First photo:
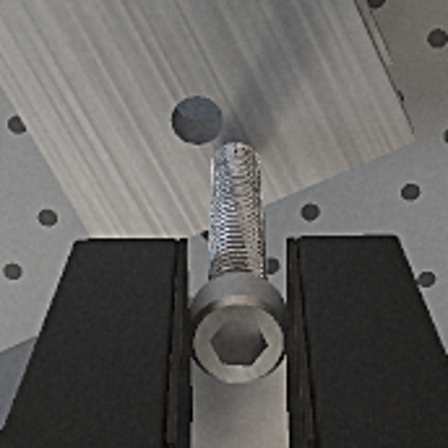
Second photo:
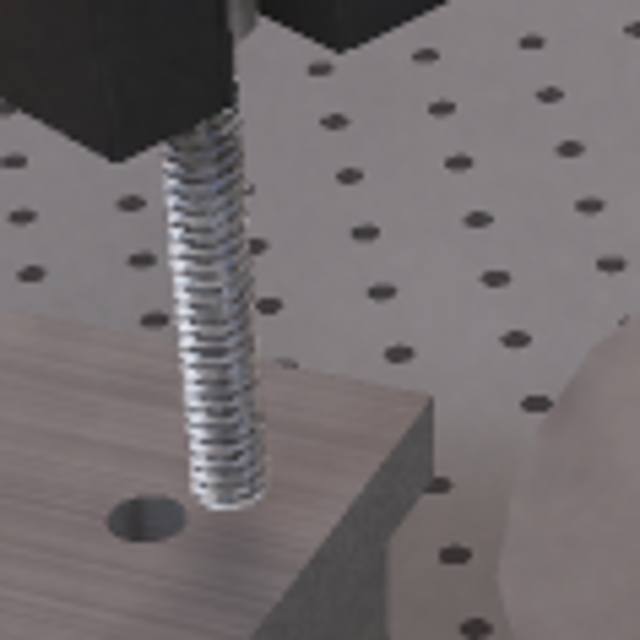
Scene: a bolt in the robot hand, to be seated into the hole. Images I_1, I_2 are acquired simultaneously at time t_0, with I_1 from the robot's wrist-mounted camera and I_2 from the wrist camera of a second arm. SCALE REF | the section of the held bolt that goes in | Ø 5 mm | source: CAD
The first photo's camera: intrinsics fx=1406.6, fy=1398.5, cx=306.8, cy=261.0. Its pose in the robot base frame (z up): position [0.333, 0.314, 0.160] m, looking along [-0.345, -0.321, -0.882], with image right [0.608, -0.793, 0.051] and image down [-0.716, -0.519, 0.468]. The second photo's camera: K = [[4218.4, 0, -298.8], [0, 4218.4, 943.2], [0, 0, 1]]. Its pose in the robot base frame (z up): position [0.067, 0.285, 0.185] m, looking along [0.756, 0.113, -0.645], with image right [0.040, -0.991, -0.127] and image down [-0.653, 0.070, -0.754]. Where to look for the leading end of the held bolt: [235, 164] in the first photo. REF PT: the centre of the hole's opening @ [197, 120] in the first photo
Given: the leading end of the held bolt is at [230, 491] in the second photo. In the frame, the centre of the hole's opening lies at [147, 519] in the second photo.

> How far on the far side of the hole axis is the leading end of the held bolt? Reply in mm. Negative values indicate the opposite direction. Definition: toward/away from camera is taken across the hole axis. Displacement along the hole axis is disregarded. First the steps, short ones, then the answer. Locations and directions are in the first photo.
The first photo: tip at [235, 164], hole at [197, 120]
The second photo: tip at [230, 491], hole at [147, 519]
Let g be the gap along the axis, d the offset away from the first photo's camera, and s the offset to the right in the first photo
s ≈ 3.9 mm
In the first photo it looks 4.1 mm out along the axis: 0.38 g + 0.93 d - 0.03 s = 4.1
In the second photo it looks 1.3 mm out along the axis: 0.82 g - 0.47 d + 0.33 s = 1.3
Solving: g = 2.1 mm, d = 3.7 mm
Answer: 3.7

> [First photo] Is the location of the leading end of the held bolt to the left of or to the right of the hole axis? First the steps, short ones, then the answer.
Tip at [235, 164], hole at [197, 120]
Gap along the axis ≈ 2.2 mm
Pushed straight in, it lands at [235, 155]
Its miss has a component of 38.9 px to the right
Scale that way ≈ 10.02 px/mm
Offset = 38.9 / 10.02 = 3.9 mm
Answer: Right

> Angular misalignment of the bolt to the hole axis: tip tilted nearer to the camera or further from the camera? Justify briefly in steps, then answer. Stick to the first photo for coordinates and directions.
Tip at [235, 164]
30 mm back along its center line: [238, 302]
If it were straight, that would be at [238, 315]
The difference has a component of 12.3 px nearer to the camera
At about 10.74 px/mm, that's 12.3 / 10.74 = 1.1 mm
Its rear end leans asin(1.1 / 30) = 2° that way, so its tip points further from the camera
Answer: Further

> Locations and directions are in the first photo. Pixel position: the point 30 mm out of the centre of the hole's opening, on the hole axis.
[190, 261]

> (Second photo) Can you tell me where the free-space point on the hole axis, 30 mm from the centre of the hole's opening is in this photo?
[117, 102]

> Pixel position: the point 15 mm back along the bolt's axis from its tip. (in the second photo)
[213, 284]

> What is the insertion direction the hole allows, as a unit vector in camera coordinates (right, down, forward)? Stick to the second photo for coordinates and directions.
[0.13, 0.75, 0.64]

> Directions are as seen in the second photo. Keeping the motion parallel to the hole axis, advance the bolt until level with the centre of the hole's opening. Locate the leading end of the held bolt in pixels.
[231, 519]
